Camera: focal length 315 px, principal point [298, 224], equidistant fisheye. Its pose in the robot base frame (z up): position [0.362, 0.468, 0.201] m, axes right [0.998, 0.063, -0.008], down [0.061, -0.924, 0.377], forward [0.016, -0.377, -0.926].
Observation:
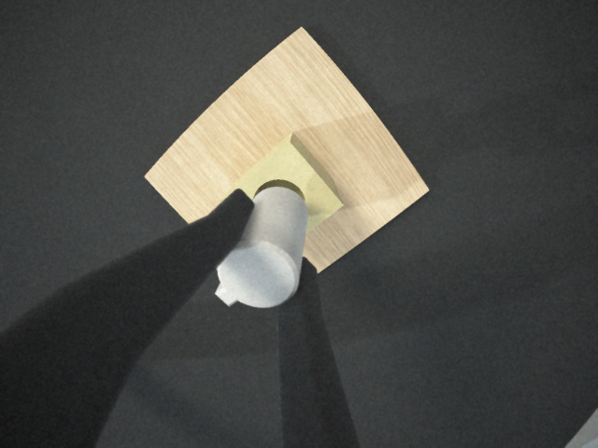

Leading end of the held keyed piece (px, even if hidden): [279, 213]
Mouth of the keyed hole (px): [279, 205]
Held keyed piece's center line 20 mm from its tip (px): [271, 234]
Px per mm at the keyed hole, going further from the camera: 2.0
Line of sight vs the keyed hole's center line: 19°
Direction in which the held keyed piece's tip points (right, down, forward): [0.09, -0.44, 0.90]
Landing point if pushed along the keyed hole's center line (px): [281, 202]
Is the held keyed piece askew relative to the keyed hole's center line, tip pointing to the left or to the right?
Right
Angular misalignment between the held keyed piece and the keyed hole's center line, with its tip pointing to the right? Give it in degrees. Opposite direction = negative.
+4
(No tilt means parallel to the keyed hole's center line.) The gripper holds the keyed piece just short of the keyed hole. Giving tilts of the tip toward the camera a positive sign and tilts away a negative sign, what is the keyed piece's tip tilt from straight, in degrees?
+5°
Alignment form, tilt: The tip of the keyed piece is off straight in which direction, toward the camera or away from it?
The tip is off straight by 5° toward the camera.
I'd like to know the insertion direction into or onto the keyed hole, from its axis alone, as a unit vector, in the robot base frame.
[0.00, 0.00, -1.00]
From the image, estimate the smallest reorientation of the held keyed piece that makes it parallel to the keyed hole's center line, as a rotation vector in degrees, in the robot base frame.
[-4, 4, 0]
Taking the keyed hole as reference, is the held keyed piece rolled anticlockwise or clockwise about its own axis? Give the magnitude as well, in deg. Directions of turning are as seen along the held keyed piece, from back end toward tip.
0°
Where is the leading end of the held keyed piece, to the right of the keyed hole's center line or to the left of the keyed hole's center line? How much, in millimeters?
Right, 1 mm
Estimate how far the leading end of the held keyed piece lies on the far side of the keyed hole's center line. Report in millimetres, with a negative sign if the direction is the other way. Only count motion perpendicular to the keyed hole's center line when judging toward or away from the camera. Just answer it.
-2
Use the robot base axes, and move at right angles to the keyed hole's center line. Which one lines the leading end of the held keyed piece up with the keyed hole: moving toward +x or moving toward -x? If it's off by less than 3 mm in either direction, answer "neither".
neither
